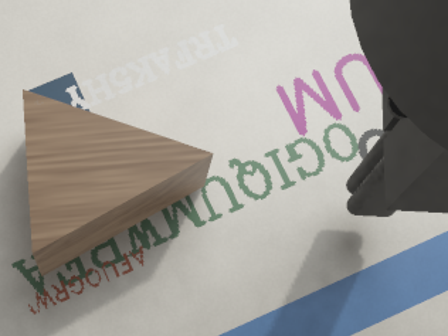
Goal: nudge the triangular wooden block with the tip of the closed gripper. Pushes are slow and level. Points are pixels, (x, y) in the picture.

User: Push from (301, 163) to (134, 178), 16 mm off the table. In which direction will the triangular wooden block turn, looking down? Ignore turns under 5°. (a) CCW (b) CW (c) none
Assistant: c
